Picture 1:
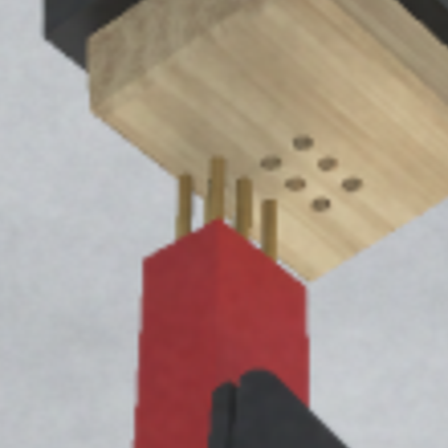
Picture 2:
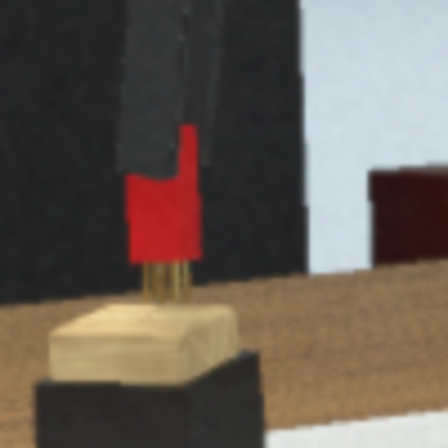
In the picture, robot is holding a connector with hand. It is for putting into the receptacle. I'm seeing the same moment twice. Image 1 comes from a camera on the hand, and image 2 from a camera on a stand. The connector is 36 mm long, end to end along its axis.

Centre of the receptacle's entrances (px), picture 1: (311, 175)
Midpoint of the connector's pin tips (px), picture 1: (227, 191)
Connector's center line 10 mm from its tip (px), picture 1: (226, 285)
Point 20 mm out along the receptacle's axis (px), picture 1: (335, 357)
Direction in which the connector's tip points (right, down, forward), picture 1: [-0.02, -0.64, 0.77]
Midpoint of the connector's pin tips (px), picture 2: (167, 302)
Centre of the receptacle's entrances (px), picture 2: (132, 315)
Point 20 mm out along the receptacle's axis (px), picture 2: (123, 217)
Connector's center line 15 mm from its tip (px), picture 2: (164, 227)
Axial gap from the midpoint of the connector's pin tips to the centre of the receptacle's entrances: 1.5 mm
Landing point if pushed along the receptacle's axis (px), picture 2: (168, 309)
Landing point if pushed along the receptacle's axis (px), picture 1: (226, 178)
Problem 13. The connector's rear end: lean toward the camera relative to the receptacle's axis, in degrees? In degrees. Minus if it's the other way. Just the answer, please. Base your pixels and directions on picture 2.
-5
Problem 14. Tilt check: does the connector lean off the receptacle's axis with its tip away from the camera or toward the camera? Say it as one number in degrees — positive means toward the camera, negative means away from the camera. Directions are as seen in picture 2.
5
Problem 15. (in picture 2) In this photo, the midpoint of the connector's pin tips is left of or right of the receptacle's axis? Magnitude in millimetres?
Right, 7.0 mm
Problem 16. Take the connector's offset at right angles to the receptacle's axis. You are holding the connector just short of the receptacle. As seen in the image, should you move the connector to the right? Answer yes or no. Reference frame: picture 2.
No
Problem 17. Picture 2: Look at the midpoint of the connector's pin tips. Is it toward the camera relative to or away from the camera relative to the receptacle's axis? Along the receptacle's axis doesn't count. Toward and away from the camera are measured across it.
Away
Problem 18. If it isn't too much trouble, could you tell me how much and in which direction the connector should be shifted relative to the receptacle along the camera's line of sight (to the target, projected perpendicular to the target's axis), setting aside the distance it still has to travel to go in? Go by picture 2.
2.0 mm toward the camera
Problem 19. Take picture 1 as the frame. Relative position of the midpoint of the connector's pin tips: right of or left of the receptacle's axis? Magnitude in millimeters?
Left, 7.3 mm
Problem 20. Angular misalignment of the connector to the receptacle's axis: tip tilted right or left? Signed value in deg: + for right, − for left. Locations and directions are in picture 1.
5
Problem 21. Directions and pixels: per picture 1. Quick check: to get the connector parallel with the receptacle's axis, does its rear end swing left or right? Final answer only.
Right
